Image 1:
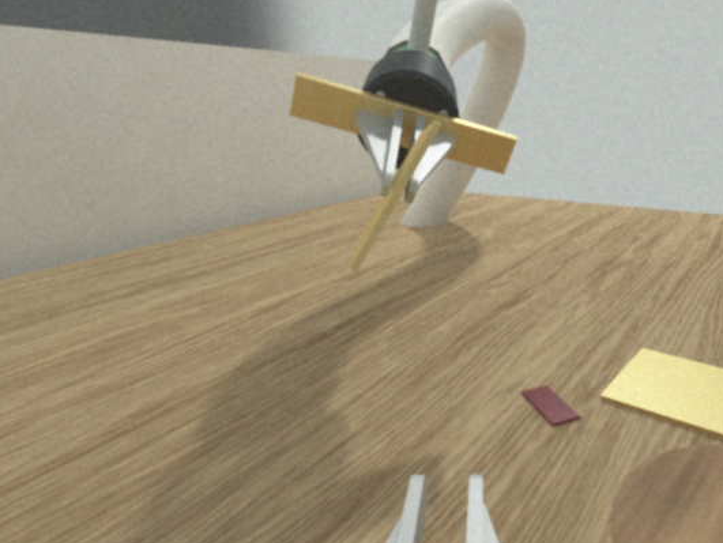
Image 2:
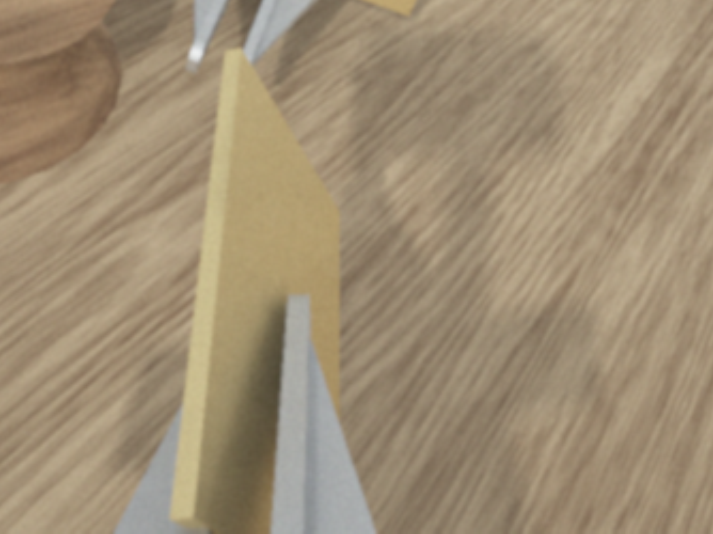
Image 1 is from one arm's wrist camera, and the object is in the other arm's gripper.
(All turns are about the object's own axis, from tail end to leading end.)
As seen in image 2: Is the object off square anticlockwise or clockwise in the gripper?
anticlockwise
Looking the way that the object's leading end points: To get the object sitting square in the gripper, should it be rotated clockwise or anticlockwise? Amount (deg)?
16° clockwise
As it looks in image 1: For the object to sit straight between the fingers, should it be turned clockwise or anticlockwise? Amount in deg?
16° anticlockwise
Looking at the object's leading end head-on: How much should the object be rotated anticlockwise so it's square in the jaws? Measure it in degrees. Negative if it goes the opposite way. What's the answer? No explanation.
16
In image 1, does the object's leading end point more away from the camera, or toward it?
toward
